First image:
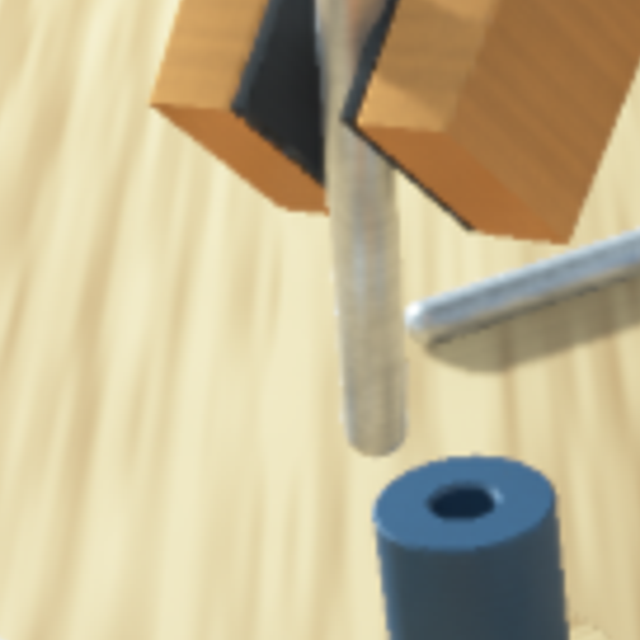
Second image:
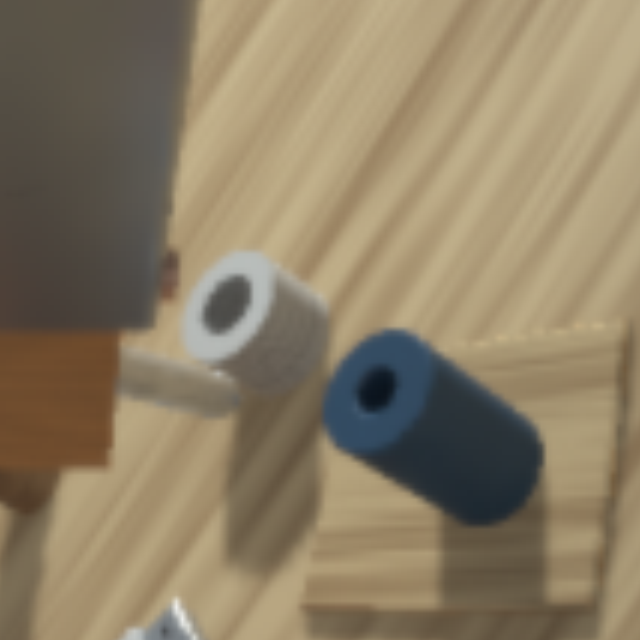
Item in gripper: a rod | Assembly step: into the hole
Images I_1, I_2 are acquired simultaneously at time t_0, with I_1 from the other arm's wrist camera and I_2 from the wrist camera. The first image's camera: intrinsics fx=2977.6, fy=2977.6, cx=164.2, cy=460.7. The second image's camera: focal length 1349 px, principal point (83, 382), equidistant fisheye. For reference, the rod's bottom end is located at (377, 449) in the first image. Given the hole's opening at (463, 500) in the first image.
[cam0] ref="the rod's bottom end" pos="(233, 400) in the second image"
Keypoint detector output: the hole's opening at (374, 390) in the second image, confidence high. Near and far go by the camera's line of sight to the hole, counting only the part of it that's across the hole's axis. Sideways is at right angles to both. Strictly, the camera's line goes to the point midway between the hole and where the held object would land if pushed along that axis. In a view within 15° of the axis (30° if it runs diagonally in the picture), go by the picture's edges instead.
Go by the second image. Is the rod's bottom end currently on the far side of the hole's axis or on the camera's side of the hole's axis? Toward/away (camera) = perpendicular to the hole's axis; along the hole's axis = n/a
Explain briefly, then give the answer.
The second image: tip at (233, 400), hole at (374, 390)
The first image: tip at (377, 449), hole at (463, 500)
Let g be the gap along the axis, d the offset away from the second image's camera, and s the offset downward in the second image
s ≈ 11.3 mm
In the second image it looks 15.0 mm out along the axis: 0.72 g + 0.7 d - 0.03 s = 15.0
In the first image it looks -7.8 mm across the axis (right is positive): -1.0 d = -7.8
Solving: g = 13.7 mm, d = 7.8 mm
=> far side

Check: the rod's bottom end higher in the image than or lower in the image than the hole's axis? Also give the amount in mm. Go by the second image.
lower, 11.3 mm

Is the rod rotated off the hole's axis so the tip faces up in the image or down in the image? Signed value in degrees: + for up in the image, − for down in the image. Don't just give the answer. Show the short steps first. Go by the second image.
Tip at (233, 400)
10 mm back along its center line: (177, 385)
If it were straight, that would be at (182, 370)
The difference has a component of 15.4 px down in the image
At about 7.71 px/mm, that's 15.4 / 7.71 = 2.0 mm
Its tail end leans asin(2.0 / 10) = 12° that way, so its tip points up in the image
=> 12

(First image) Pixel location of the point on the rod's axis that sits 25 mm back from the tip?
(365, 245)

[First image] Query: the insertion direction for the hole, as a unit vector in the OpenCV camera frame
[0.14, 0.86, 0.50]

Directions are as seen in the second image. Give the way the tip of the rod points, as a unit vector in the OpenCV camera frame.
[0.80, 0.20, 0.57]

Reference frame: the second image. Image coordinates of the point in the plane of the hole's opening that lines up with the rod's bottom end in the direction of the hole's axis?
(299, 439)

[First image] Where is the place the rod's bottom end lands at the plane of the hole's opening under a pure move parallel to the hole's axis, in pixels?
(392, 568)

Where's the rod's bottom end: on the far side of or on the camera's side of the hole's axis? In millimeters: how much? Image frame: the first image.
camera's side, 11.2 mm

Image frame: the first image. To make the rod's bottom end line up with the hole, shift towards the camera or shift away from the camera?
away

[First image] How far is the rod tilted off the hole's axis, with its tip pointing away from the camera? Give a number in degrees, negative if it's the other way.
12
